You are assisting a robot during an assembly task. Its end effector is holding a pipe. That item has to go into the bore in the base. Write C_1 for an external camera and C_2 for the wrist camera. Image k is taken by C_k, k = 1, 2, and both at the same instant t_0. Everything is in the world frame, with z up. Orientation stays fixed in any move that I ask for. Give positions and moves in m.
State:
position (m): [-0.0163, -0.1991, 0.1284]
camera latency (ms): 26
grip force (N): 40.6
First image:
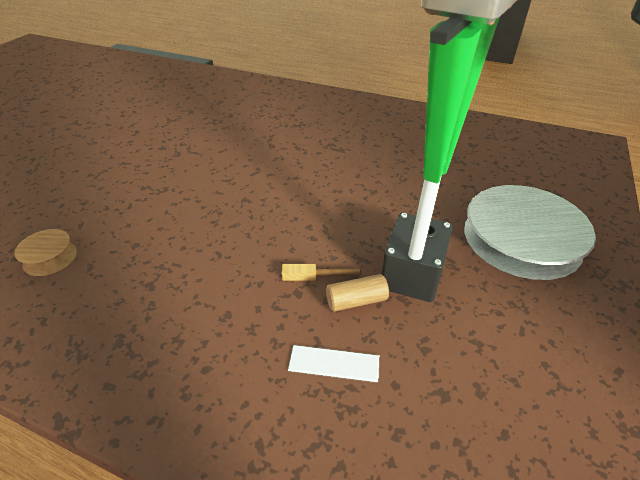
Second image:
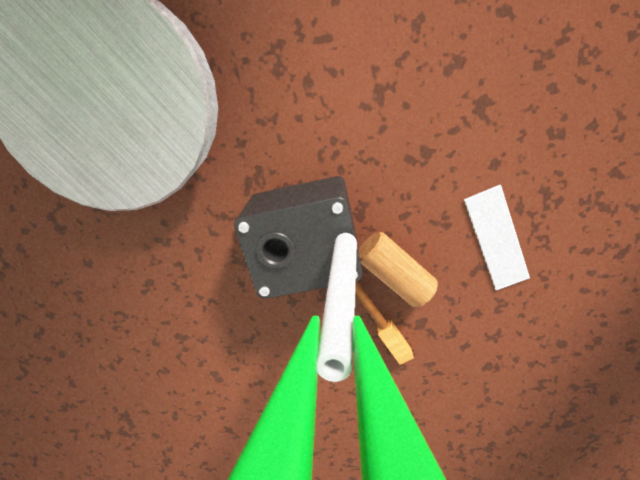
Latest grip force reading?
40.6 N
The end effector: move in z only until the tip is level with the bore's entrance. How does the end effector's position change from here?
[0.0000, 0.0000, -0.0005]
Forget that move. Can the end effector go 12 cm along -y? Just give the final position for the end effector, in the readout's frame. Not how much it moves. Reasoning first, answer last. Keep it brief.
Now at [-0.0163, -0.1991, 0.1284]
Move by [0.0000, -0.1200, 0.0000]
x: -0.0163 + 0.0000 = -0.0163
y: -0.1991 - 0.1200 = -0.3191
z: 0.1284 + 0.0000 = 0.1284
So: [-0.0163, -0.3191, 0.1284]
